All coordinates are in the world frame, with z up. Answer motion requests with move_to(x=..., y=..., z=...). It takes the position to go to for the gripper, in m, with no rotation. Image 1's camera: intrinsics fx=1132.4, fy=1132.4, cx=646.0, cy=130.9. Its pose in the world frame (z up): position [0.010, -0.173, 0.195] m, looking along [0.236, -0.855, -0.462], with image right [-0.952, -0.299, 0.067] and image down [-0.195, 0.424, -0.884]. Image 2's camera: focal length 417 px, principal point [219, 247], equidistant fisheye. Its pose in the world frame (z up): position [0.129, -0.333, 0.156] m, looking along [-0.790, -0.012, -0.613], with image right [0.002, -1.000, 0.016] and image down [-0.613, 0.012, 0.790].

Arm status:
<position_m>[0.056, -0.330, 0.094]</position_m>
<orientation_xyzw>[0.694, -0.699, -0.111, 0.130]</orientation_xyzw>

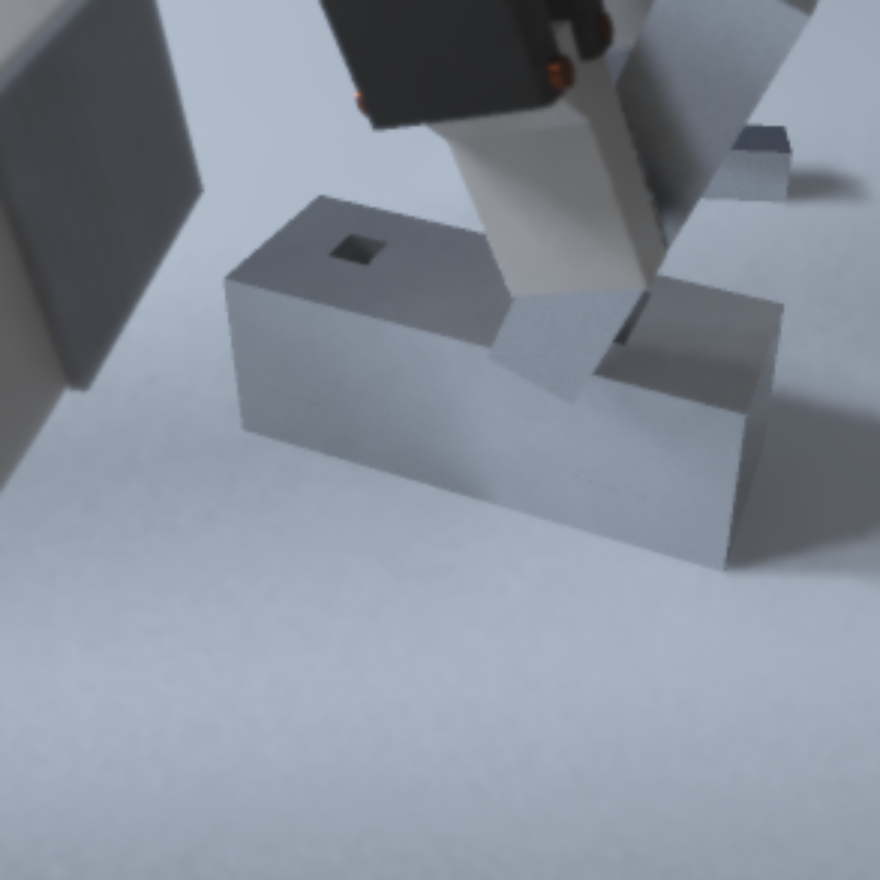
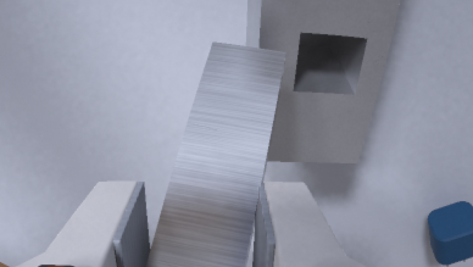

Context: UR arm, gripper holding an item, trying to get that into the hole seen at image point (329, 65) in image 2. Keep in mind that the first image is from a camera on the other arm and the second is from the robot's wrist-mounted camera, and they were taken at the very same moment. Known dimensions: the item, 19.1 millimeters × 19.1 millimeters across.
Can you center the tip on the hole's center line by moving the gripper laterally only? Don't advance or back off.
move_to(x=0.055, y=-0.355, z=0.094)
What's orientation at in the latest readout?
[0.694, -0.699, -0.111, 0.130]
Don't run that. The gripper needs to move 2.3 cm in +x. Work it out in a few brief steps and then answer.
Now at [0.056, -0.330, 0.094]
Move by [0.023, 0.000, 0.000]
x: 0.056 + 0.023 = 0.079
y: -0.330 + 0.000 = -0.330
z: 0.094 + 0.000 = 0.094
So: move_to(x=0.079, y=-0.330, z=0.094)
